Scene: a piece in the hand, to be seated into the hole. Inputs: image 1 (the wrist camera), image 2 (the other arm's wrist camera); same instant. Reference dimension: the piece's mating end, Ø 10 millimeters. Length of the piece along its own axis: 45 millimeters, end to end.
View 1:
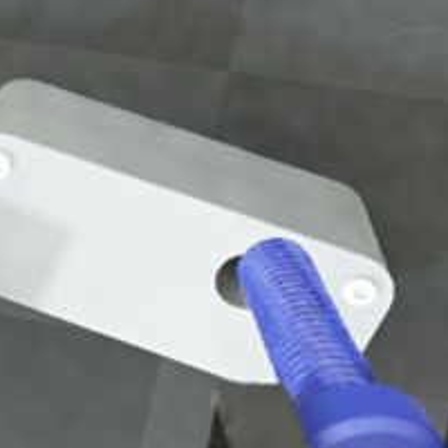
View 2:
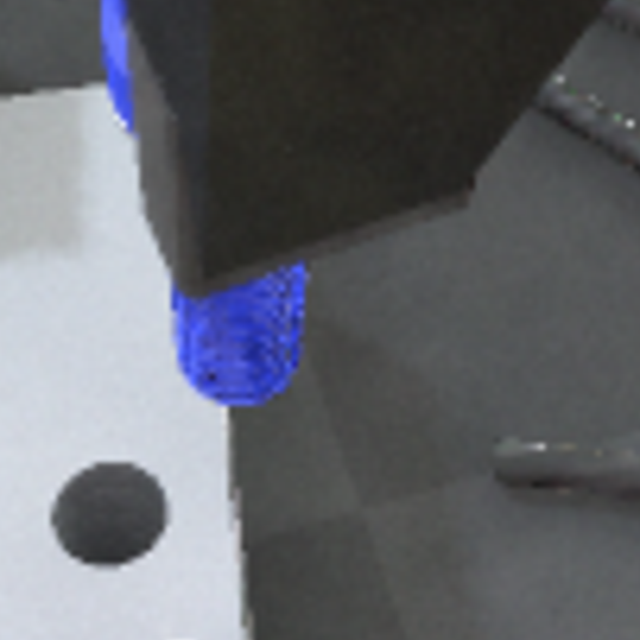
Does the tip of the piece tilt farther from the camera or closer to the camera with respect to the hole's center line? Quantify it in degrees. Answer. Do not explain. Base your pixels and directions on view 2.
farther, 7°
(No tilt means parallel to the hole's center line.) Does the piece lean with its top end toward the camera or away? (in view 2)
toward
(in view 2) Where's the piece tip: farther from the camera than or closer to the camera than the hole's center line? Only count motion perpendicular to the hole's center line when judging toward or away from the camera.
farther
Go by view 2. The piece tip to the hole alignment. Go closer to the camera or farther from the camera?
closer
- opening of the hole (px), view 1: (248, 282)
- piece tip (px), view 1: (273, 267)
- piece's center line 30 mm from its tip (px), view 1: (330, 395)
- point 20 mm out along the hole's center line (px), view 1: (256, 351)
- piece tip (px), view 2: (238, 353)
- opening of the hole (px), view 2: (109, 513)
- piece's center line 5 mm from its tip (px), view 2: (238, 324)
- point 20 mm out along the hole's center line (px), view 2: (75, 399)
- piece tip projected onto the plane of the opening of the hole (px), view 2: (252, 466)
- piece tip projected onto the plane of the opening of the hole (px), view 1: (263, 208)
